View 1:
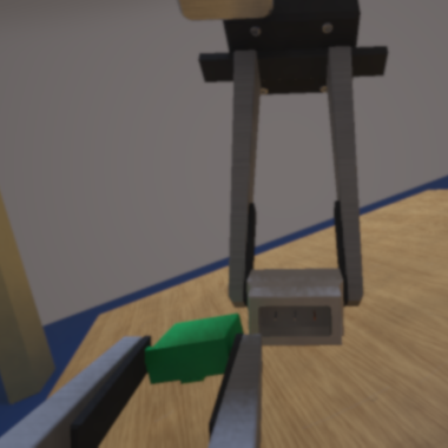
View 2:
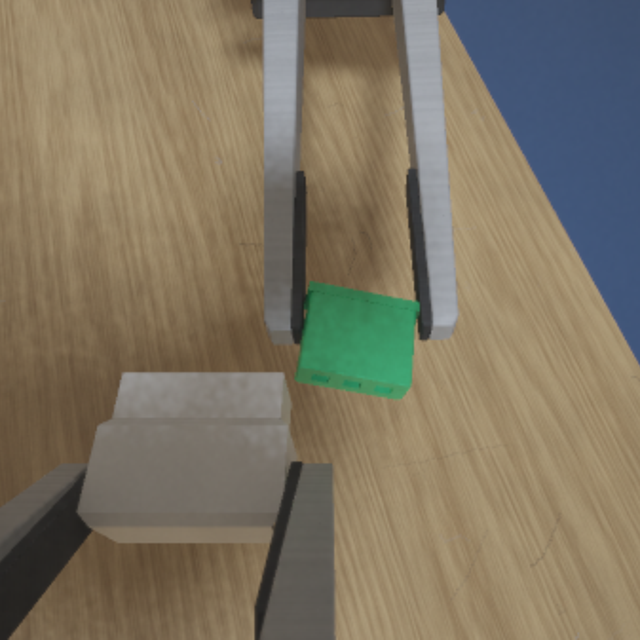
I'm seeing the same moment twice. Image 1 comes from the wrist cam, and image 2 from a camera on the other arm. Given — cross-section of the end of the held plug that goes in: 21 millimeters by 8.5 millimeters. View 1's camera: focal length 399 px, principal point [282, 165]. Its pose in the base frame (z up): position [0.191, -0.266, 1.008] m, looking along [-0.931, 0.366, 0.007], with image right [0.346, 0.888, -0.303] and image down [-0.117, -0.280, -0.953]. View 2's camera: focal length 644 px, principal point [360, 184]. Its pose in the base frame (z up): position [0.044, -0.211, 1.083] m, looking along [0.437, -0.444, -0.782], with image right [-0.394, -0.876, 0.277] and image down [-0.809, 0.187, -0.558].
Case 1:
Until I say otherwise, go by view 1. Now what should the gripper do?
Tilt the held plug's back end 6° right, pivoting on its leading end. Roll it 11° clockwise, as seen from its back end. Move the held plug 23.6 mm right and 9.7 mm towards the camera. Then push it straight in.
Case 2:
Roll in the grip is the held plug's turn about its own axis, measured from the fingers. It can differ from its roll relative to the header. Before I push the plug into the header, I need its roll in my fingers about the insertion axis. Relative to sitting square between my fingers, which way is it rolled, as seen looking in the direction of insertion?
Counterclockwise
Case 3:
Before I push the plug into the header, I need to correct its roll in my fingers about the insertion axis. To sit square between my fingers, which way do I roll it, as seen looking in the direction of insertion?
Clockwise
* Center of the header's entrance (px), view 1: [294, 321]
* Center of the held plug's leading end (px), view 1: [209, 331]
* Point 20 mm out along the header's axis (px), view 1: [293, 356]
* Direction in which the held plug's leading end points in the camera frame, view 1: [0.16, -0.04, 0.99]
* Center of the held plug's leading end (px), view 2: [351, 384]
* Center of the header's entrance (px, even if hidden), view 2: [211, 387]
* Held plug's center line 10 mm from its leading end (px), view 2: [357, 334]
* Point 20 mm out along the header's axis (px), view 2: [225, 288]
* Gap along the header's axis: 1.3 mm
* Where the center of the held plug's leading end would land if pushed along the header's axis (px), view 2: [351, 391]
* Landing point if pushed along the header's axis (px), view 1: [210, 329]
